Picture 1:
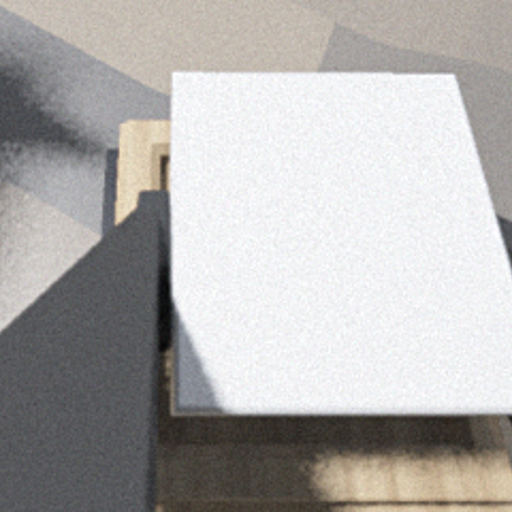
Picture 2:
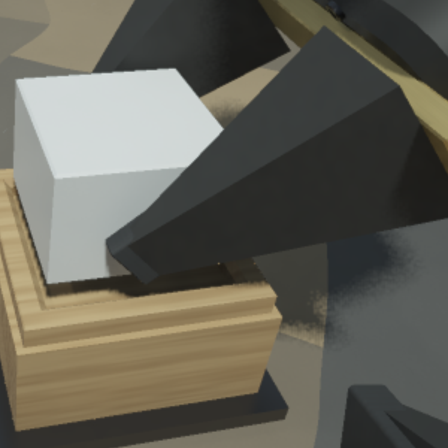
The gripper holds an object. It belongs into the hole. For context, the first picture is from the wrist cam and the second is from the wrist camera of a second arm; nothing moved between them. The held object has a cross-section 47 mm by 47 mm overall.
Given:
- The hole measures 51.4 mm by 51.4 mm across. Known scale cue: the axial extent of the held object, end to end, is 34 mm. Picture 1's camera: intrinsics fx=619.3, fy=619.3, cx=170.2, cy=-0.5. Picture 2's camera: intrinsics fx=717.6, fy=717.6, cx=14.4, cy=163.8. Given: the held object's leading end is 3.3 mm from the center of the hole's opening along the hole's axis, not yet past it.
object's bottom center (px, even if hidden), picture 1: (294, 265)
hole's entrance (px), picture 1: (292, 279)
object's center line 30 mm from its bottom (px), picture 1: (330, 224)
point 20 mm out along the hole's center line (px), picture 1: (312, 255)
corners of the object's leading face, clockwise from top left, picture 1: (173, 149), (390, 150), (444, 410), (174, 409)
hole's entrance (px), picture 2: (115, 226)
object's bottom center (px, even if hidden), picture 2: (109, 218)
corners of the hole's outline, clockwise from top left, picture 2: (10, 182), (168, 165), (237, 278), (47, 303)
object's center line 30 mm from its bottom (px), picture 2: (121, 128)
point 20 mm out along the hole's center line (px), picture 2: (121, 169)
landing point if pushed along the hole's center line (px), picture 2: (108, 227)
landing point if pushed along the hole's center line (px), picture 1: (291, 269)
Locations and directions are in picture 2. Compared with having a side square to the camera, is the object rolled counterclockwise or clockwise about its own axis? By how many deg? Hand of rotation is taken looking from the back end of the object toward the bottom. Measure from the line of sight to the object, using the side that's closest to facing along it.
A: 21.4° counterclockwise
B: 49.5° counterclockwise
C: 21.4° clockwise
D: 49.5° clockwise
A
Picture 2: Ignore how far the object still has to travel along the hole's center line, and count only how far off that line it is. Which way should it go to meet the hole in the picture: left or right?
Right
